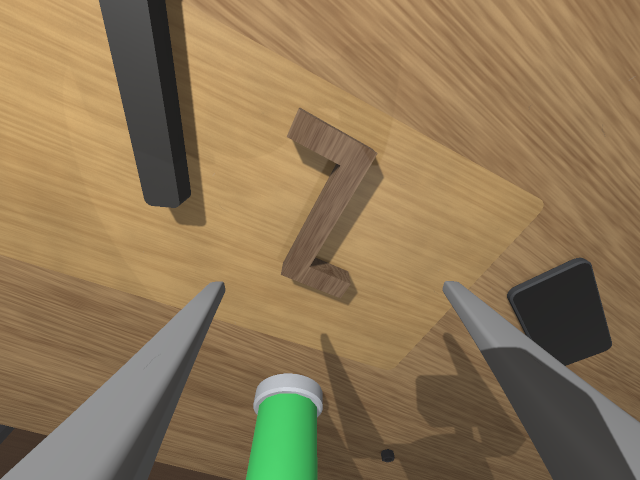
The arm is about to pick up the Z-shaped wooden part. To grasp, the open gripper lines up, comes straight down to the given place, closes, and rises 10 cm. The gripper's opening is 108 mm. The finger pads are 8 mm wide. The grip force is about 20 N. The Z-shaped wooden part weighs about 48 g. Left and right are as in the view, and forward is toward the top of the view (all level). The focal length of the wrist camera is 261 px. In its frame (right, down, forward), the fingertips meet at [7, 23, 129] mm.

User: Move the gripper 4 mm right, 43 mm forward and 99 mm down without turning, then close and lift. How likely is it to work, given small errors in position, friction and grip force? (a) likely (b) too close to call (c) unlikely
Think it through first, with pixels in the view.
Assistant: Open fingertips: [260, 154] and [405, 155]
Their height above the table: 8 mm
Way in: clear.
The fingers overlap it by 11 mm from their tips.
Width at the pads: 33 mm
Once gripped, the pads press on it about 20° from head-on.
Weight: about 48 g
Center of mass: [323, 216], 52 mm horizontally from the middle of where it's gripped
The pads can hold that.
Answer: a

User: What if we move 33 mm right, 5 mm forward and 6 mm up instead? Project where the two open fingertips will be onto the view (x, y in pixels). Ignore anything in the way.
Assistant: [290, 285] and [520, 285]

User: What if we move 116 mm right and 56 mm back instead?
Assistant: [435, 357] and [611, 355]

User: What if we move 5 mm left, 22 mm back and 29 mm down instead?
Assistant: [237, 284] and [408, 283]

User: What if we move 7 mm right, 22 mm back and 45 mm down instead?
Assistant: [260, 269] and [417, 269]
